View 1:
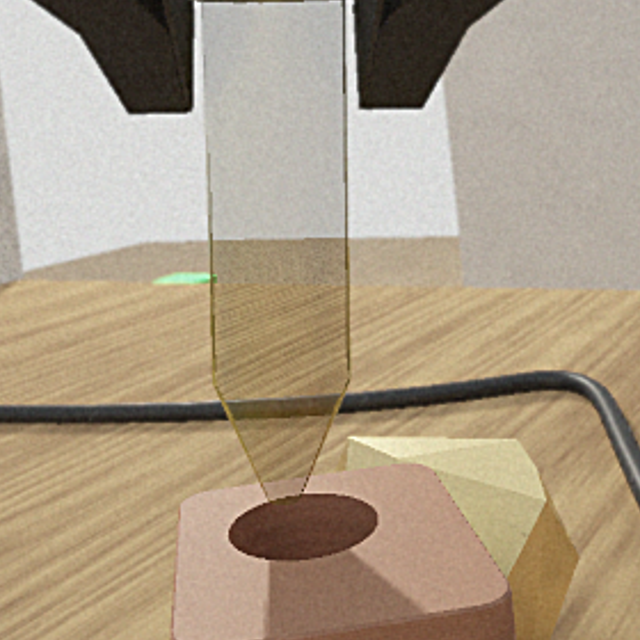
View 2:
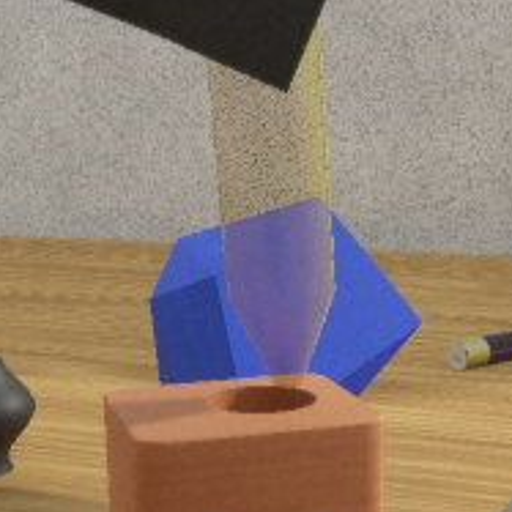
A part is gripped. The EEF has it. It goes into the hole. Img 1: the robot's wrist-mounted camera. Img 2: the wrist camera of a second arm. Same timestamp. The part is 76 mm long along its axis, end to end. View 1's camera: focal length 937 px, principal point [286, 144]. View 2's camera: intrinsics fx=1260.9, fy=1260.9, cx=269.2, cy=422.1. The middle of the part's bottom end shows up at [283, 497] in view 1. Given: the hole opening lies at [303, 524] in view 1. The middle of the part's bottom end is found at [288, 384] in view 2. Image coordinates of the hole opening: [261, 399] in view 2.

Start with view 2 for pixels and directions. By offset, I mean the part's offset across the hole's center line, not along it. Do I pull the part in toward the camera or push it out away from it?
Pull it in toward the camera, 3.2 mm.

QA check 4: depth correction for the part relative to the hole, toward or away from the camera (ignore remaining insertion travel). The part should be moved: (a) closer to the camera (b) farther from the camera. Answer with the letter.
a

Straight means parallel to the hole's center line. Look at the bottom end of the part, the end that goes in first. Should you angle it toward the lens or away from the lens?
toward

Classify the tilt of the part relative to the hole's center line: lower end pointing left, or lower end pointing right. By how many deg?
3° right

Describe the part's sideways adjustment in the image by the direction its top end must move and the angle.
Right, 3°
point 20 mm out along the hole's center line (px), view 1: [285, 365]
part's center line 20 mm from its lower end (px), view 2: [279, 269]
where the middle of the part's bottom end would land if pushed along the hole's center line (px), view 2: [288, 393]
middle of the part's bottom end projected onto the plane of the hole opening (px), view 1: [285, 509]
